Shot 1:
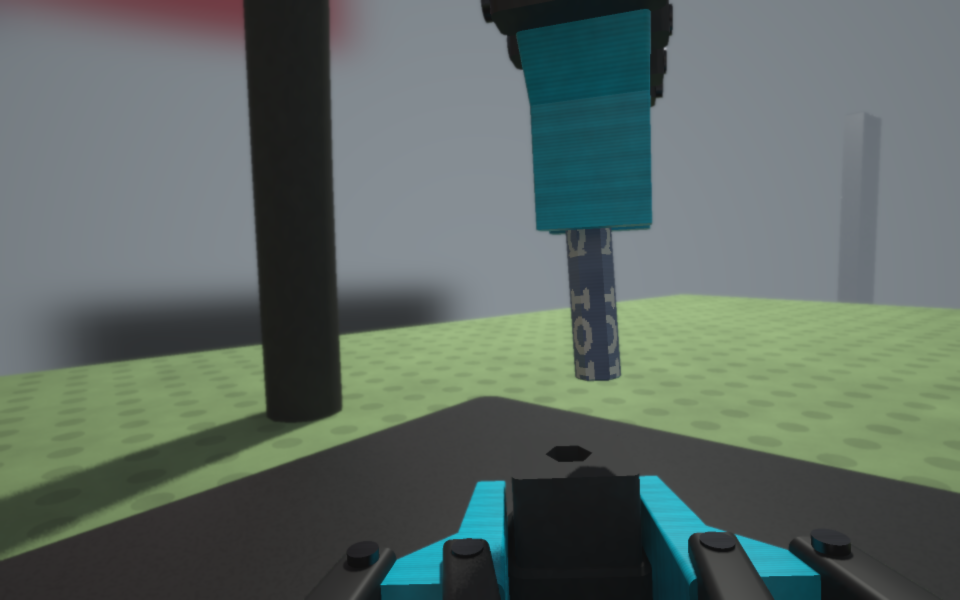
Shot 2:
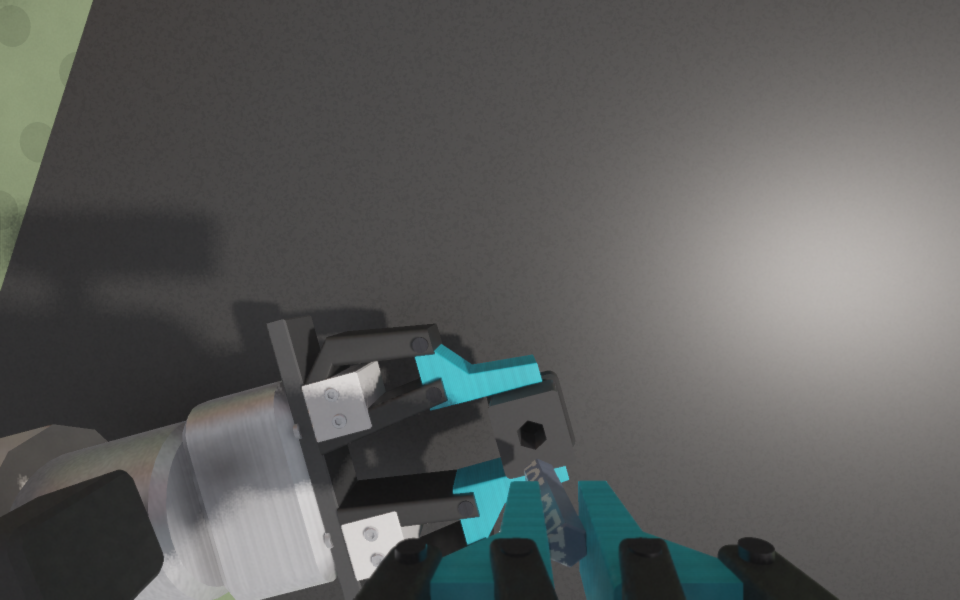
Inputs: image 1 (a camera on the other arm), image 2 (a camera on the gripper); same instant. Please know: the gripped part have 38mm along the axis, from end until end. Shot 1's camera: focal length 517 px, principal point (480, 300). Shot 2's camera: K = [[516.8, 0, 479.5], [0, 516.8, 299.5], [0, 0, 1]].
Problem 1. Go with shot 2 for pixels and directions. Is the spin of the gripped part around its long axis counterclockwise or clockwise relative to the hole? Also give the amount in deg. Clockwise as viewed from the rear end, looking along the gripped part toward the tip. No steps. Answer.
clockwise, 9°
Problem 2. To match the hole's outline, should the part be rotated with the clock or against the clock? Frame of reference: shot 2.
against
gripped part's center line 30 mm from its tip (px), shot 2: (559, 526)
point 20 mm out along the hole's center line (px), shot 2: (533, 460)
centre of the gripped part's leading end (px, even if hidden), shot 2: (538, 474)
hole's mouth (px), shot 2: (531, 435)
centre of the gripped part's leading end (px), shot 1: (598, 378)
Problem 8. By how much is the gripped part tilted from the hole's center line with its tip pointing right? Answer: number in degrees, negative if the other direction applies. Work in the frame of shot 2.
-6
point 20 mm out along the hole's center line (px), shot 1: (564, 347)
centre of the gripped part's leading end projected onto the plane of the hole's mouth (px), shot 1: (601, 452)
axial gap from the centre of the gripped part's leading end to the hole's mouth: 14 mm
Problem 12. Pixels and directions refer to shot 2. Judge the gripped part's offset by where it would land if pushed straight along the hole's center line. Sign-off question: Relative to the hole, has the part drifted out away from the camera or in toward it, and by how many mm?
Out away from the camera, 6 mm
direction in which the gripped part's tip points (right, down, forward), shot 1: [0.06, 1.00, -0.02]
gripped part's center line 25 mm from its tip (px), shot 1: (589, 242)
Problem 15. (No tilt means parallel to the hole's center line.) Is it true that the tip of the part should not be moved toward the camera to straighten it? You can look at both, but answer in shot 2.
No
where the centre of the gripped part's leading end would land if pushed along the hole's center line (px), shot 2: (537, 455)
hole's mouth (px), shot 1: (568, 453)
